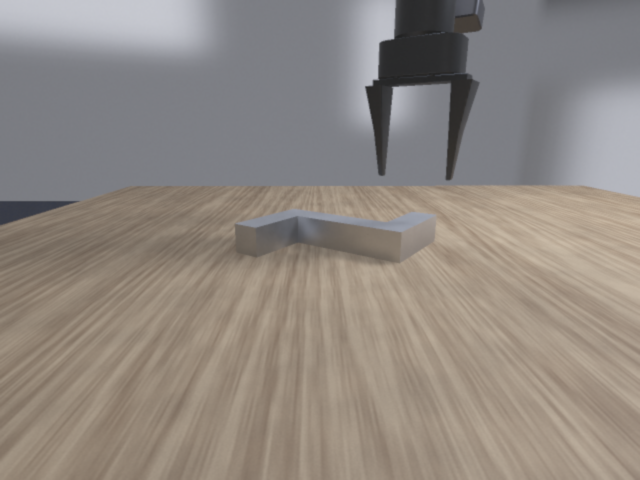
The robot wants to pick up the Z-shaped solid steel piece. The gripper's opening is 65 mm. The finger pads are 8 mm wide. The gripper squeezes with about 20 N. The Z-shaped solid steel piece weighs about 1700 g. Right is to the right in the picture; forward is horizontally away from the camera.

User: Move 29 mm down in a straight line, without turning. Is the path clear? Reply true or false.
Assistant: true
